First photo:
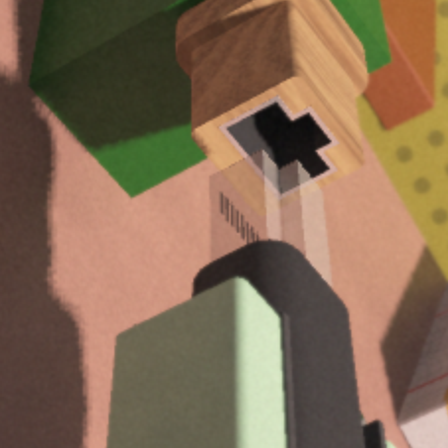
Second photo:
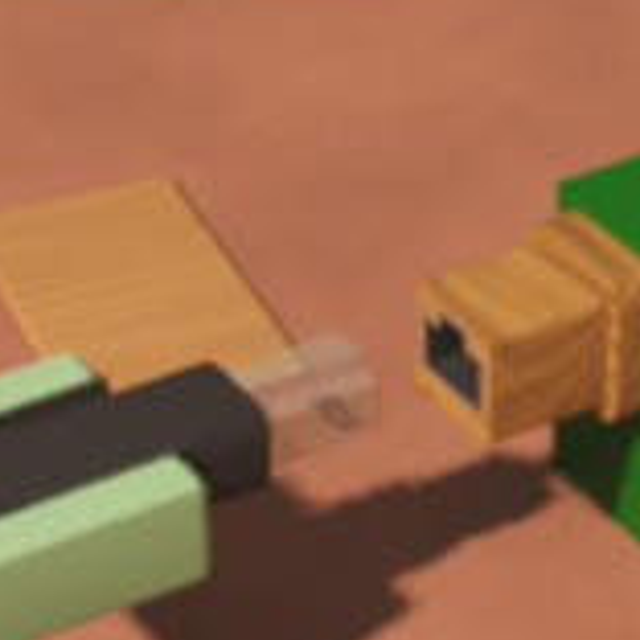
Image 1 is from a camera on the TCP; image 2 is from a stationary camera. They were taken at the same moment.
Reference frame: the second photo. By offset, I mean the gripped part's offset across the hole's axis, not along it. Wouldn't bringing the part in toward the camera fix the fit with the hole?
Yes
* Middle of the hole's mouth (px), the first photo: (278, 148)
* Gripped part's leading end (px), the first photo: (265, 196)
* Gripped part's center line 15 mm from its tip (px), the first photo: (271, 298)
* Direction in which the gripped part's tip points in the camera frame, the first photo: [-0.03, -0.53, 0.85]
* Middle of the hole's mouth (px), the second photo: (452, 364)
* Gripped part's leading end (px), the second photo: (352, 381)
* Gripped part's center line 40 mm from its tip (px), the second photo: (42, 491)
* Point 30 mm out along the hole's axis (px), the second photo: (225, 445)
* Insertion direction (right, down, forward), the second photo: [0.89, -0.30, 0.35]
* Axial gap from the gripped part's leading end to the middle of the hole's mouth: 11.3 mm
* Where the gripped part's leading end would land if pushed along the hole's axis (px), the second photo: (436, 352)
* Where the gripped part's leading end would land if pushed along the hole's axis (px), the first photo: (261, 130)

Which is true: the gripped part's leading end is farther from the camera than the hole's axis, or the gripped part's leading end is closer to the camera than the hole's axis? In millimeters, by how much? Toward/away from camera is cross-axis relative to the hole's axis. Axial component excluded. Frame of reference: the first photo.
Closer, 2.8 mm

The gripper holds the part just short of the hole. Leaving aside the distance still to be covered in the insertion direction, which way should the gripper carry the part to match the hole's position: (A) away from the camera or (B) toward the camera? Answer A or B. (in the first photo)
A
